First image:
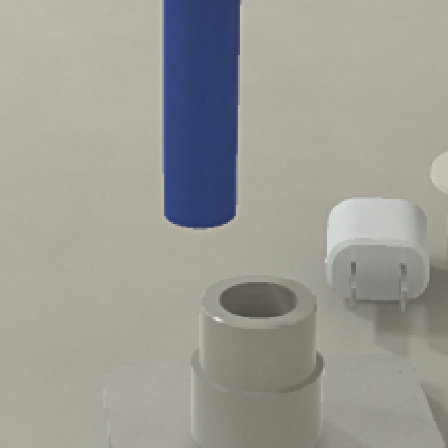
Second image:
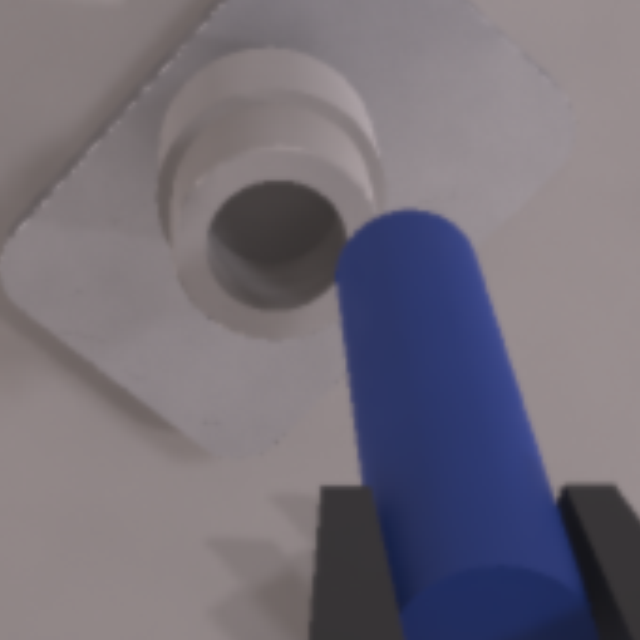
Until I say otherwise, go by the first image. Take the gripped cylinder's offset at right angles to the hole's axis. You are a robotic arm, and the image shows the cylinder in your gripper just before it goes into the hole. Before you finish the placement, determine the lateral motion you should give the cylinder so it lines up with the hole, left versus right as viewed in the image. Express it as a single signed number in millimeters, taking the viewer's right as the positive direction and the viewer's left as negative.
+13.0 mm

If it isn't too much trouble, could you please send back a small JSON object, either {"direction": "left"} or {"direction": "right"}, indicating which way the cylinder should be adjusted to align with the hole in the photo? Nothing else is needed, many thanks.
{"direction": "right"}

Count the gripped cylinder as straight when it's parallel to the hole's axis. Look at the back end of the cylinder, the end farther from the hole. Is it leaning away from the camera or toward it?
Toward it

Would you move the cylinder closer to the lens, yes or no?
Yes

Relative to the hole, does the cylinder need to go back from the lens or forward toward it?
Forward toward the lens, 5.7 mm.
